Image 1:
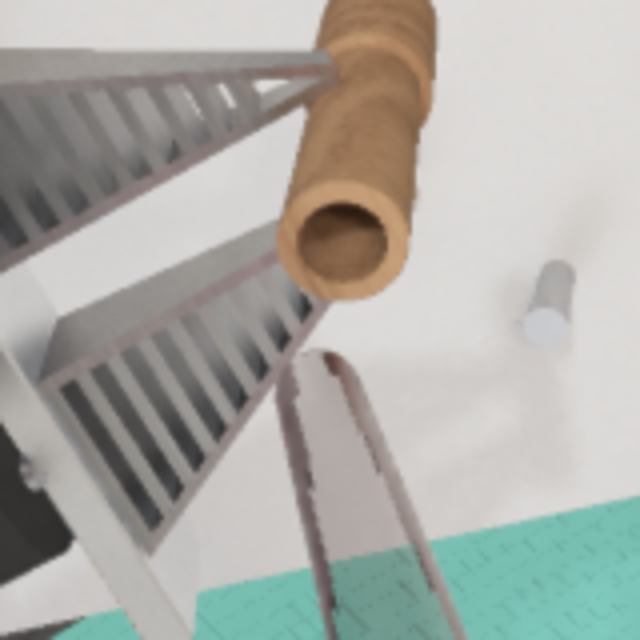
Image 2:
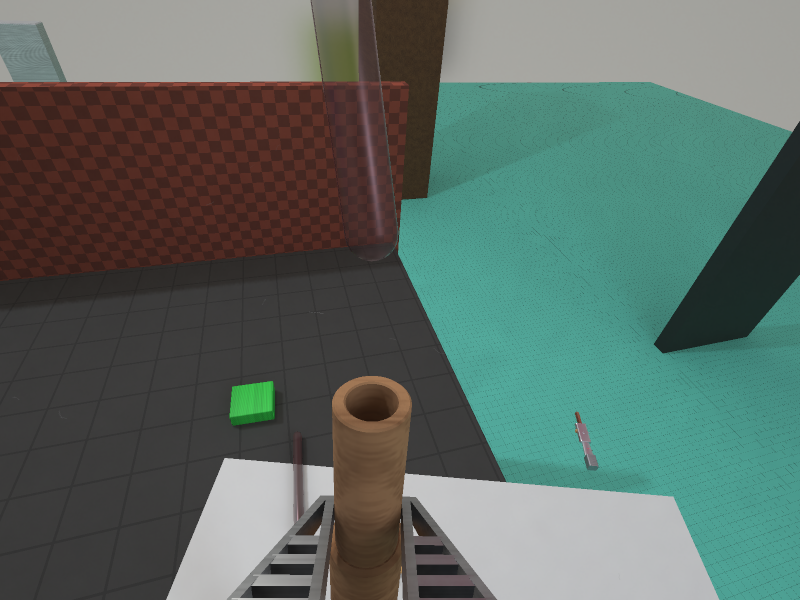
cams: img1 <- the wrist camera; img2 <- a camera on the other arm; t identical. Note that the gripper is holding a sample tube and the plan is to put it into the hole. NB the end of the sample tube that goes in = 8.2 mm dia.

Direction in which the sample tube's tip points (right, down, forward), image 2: [0.12, 0.97, 0.22]
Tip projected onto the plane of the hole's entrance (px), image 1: [339, 241]
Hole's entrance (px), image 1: [342, 244]
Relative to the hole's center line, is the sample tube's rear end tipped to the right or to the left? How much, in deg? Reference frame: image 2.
10 deg left
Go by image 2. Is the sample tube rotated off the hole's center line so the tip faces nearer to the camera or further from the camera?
Nearer
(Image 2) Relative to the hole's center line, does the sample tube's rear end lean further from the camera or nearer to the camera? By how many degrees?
17 deg further
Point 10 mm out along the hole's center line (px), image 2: [374, 358]
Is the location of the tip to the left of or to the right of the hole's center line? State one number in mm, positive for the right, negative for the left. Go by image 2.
0
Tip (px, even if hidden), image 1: [314, 382]
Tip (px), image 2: [375, 260]
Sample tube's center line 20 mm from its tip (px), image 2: [357, 123]
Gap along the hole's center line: 29 mm
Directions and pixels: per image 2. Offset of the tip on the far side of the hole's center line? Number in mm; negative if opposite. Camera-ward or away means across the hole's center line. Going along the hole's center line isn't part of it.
0
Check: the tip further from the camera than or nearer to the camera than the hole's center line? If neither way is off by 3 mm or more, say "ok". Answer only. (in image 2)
ok
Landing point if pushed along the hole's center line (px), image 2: [369, 400]
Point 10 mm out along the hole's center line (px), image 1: [335, 287]
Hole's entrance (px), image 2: [372, 400]
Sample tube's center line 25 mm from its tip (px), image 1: [341, 466]
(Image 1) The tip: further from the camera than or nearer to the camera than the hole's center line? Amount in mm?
0 mm
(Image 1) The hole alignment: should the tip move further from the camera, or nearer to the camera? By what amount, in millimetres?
0 mm
